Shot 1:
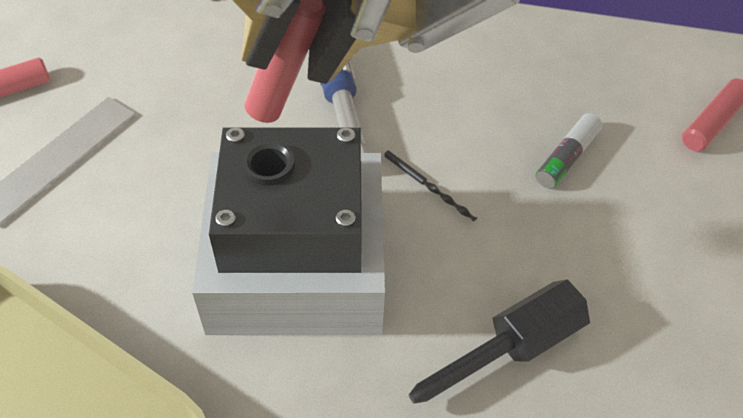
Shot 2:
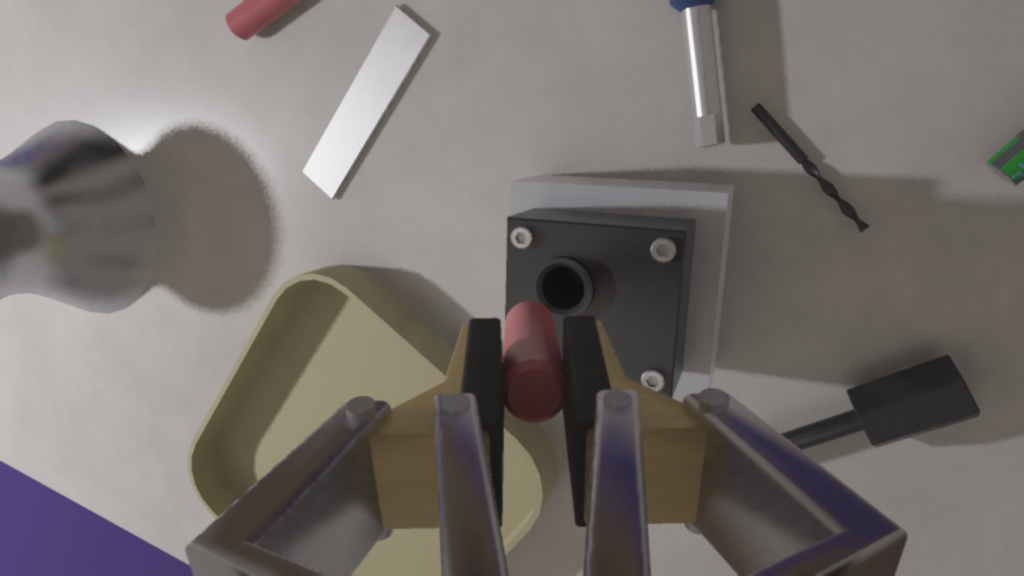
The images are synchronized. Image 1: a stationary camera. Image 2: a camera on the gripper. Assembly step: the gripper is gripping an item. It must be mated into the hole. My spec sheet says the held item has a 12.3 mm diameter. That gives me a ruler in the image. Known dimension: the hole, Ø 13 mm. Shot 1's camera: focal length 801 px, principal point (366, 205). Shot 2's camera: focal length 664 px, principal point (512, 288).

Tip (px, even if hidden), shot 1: (261, 111)
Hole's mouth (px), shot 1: (268, 159)
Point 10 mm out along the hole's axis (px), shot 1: (266, 141)
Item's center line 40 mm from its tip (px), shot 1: (298, 19)
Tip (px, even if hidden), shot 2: (529, 323)
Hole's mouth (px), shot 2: (561, 289)
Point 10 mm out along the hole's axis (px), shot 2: (551, 297)
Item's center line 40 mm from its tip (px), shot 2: (533, 379)
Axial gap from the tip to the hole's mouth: 27.8 mm
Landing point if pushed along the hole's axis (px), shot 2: (561, 298)
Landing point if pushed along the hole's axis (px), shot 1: (268, 165)
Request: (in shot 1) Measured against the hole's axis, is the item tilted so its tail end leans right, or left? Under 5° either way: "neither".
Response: Right
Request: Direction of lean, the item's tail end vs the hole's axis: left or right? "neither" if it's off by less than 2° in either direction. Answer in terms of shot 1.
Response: Right
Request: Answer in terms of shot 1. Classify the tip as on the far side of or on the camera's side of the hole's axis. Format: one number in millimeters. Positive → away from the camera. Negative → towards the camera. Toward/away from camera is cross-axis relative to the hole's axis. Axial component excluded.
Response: -2.6
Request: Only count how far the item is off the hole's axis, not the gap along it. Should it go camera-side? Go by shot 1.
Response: No.
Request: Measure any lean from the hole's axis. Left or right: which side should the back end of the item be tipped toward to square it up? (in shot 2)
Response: Left
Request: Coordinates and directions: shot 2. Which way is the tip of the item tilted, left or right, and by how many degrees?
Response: Left, 21 degrees
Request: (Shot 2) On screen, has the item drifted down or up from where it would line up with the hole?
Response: Down
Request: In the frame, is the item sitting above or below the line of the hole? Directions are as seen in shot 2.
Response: Below
